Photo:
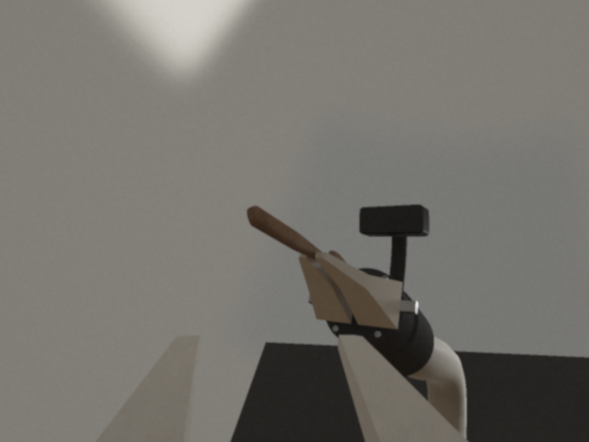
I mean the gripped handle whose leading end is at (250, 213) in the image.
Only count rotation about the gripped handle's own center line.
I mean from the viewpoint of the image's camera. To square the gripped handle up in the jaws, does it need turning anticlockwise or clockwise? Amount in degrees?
clockwise, 21°
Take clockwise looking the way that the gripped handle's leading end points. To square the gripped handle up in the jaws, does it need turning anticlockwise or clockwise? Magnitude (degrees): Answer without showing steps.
anticlockwise, 21°
